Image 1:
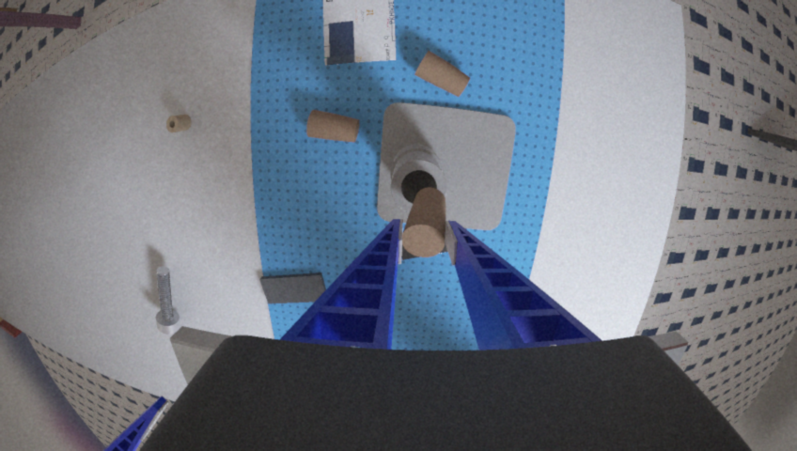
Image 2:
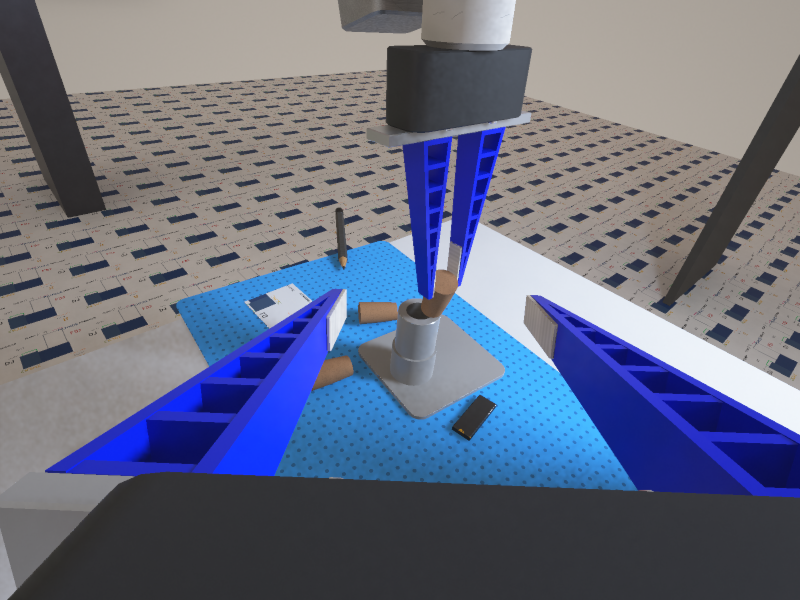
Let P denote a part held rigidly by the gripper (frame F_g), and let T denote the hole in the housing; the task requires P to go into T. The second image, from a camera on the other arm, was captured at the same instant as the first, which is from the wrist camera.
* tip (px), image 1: (430, 200)
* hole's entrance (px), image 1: (419, 187)
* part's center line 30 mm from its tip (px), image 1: (424, 234)
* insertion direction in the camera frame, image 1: [0.03, -0.35, 0.94]
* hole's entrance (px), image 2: (419, 310)
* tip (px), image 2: (432, 307)
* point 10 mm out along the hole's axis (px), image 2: (421, 300)
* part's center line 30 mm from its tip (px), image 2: (441, 286)
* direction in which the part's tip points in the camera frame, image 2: [-0.17, 0.53, 0.83]
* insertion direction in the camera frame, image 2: [-0.08, 0.79, 0.60]
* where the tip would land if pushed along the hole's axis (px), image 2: (431, 312)
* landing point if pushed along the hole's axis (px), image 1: (430, 198)
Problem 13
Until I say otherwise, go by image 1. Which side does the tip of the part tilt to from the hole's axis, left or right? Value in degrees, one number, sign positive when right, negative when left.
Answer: 9
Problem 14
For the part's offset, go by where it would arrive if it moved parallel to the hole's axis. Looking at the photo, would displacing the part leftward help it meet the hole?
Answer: Yes
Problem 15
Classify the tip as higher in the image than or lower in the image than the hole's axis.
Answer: lower
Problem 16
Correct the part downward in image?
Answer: No
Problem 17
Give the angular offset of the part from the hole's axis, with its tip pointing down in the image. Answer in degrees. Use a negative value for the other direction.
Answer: -19
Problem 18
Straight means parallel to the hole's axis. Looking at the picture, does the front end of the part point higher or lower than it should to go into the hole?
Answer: higher
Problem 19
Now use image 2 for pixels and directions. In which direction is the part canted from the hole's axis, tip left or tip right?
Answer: left
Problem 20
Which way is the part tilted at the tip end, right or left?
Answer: Left
